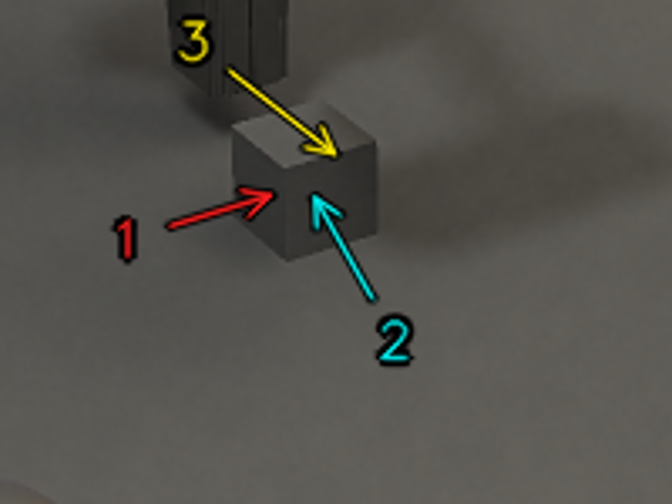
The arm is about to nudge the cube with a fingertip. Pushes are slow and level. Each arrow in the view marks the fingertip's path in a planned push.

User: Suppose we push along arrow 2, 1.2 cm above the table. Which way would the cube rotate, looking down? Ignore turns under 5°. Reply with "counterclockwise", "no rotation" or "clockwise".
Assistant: no rotation
